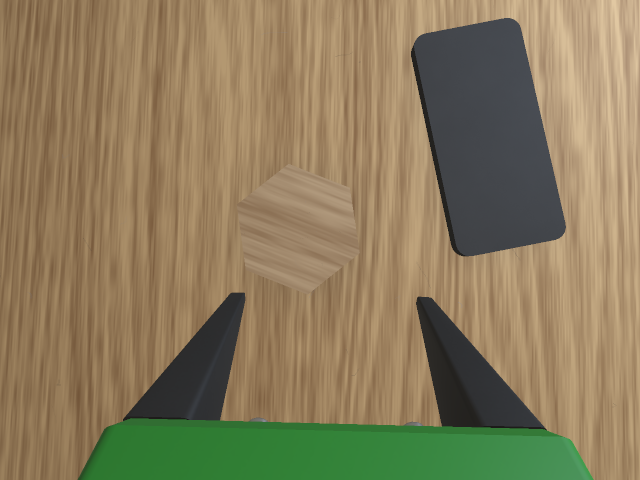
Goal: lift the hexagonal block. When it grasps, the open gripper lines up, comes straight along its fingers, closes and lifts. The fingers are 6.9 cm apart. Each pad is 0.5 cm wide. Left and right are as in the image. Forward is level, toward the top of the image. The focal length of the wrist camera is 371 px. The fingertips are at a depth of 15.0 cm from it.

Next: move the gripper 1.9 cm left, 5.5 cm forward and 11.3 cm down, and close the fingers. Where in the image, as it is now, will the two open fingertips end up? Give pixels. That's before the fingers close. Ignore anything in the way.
[252, 202] and [349, 204]

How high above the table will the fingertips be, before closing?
0.9 cm

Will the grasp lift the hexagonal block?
No.

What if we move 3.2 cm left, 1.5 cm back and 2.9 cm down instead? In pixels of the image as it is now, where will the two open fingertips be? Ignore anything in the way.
[191, 321] and [335, 325]

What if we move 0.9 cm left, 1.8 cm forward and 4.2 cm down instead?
[245, 252] and [378, 255]
